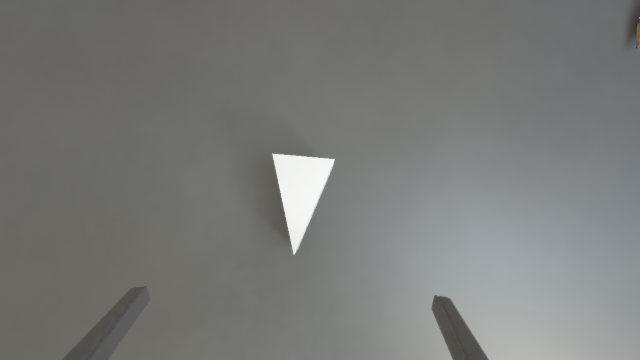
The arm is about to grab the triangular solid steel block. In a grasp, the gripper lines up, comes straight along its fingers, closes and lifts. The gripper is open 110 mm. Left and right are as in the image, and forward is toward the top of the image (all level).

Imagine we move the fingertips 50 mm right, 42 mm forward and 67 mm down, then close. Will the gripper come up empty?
Yes

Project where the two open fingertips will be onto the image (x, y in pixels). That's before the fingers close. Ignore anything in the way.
(294, 195) and (467, 201)

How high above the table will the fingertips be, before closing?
24 mm

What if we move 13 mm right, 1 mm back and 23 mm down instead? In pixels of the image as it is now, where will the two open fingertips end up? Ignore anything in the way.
(204, 281) and (441, 288)

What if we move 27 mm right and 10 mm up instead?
(209, 299) and (519, 309)

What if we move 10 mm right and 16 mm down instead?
(192, 283) and (440, 290)

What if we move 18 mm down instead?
(172, 282) and (417, 289)
